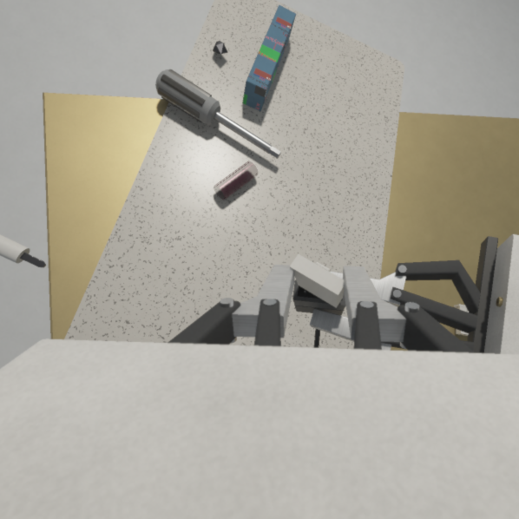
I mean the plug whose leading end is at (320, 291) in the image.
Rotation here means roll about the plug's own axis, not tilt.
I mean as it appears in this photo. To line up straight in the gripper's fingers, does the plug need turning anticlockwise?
Yes

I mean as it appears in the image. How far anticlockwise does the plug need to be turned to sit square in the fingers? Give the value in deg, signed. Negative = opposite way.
31
